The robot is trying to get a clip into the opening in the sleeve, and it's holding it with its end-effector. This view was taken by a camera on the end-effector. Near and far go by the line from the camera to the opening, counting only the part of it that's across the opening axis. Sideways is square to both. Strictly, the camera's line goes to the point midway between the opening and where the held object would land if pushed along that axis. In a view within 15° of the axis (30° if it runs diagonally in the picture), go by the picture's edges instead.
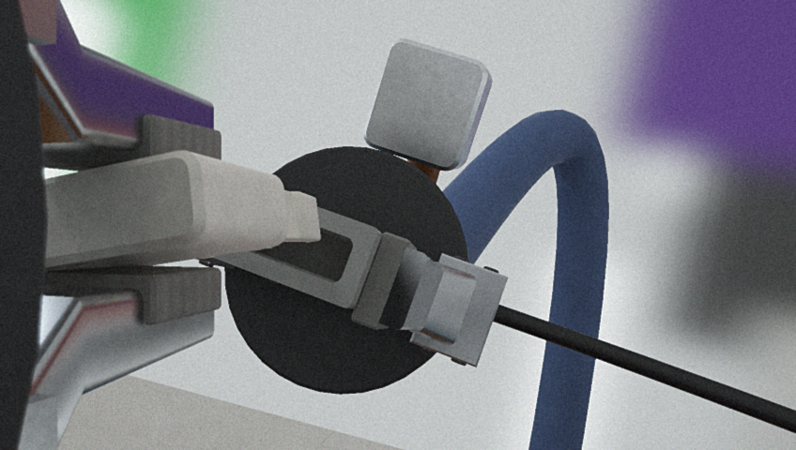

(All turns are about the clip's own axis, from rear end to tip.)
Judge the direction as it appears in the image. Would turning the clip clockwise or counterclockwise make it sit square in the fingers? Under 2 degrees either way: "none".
clockwise

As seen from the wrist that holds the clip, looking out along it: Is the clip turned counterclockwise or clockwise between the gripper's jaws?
counterclockwise

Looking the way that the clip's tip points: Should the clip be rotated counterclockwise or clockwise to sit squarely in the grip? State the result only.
clockwise

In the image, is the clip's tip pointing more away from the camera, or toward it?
away

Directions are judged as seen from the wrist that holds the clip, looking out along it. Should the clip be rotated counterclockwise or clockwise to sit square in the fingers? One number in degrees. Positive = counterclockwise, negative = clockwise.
-9
